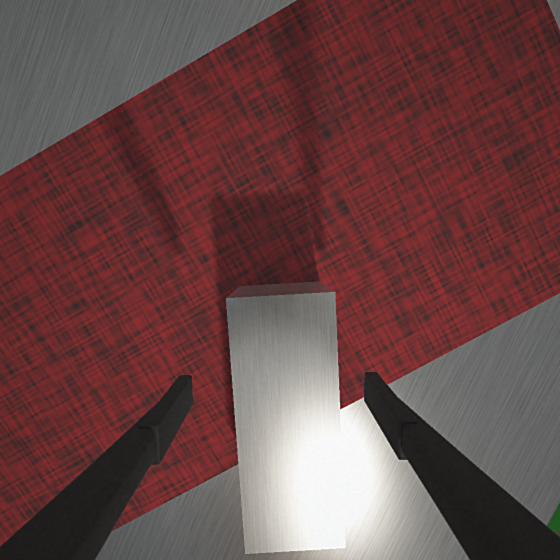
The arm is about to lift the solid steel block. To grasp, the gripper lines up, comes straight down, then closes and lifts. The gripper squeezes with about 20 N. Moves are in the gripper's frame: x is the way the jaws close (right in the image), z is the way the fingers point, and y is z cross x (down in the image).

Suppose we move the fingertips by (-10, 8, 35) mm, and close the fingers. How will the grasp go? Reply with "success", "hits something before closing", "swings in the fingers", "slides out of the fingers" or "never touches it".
hits something before closing

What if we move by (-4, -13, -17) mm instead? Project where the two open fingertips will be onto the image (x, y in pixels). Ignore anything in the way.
(164, 377) and (368, 374)
